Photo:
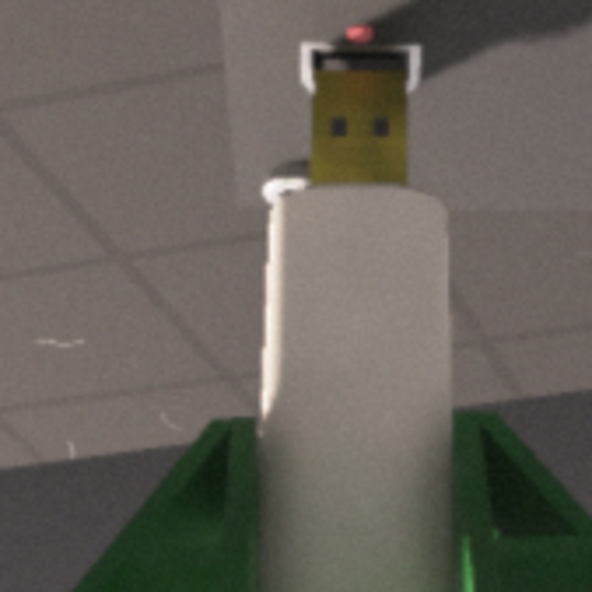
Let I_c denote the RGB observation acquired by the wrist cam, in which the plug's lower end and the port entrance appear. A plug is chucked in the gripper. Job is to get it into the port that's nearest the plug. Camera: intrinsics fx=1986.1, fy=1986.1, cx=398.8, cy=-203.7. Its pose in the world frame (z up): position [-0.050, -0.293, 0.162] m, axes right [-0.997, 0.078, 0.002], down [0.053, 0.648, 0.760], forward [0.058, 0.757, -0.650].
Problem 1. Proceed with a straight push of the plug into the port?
Yes. It's lined up and straight, so slide it straight in.
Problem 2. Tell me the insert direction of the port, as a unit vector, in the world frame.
[0.00, 0.00, -1.00]
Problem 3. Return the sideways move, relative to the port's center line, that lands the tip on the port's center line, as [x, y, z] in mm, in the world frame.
[0.0, 0.0, 0.0]
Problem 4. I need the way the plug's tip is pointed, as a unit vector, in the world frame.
[0.00, 0.00, -1.00]
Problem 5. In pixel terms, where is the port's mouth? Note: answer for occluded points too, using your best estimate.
(360, 74)
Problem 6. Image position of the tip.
(360, 91)
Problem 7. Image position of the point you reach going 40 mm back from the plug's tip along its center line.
(355, 559)
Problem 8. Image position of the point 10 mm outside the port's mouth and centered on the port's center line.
(359, 176)
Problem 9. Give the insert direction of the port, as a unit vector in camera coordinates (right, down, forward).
[0.00, -0.76, 0.65]
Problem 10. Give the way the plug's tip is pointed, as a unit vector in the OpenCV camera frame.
[0.00, -0.76, 0.65]
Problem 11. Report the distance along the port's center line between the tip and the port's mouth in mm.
1.7 mm
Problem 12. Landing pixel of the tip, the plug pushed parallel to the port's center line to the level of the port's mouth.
(360, 74)
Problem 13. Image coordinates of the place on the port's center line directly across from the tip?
(360, 91)
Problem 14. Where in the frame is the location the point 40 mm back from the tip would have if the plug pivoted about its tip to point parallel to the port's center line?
(354, 559)
